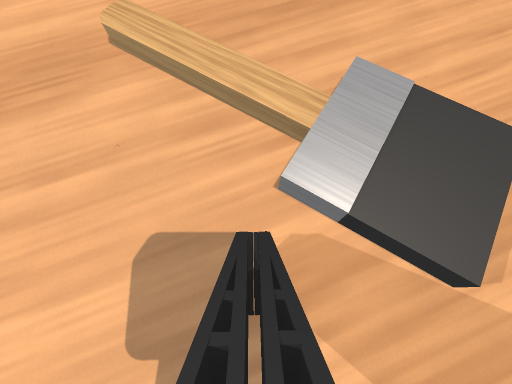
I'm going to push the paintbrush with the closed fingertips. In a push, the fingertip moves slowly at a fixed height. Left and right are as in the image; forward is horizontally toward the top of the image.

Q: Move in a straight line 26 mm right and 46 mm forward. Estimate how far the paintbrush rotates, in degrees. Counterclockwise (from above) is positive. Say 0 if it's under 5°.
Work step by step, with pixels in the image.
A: The push goes from (253, 253) to (319, 134).
In the image, it goes mostly up.
The center of mass is at (327, 125).
The push's line passes through the center of mass.
Pushing up, through the center of mass, slides it with almost no turn.
Answer: 0

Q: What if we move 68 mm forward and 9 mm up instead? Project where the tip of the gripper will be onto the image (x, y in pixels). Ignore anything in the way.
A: (253, 74)

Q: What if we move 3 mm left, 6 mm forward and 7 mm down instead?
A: (244, 238)
